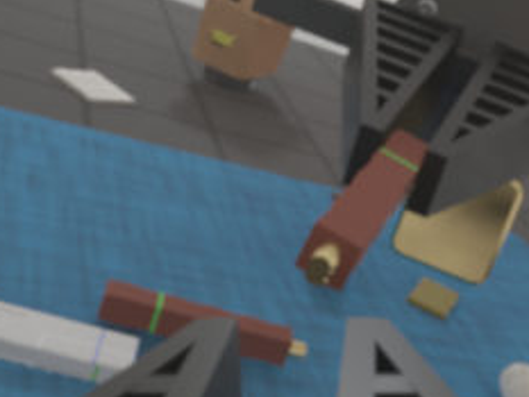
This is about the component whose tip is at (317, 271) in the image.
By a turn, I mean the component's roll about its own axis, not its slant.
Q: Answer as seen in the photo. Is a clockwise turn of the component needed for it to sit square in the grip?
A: no
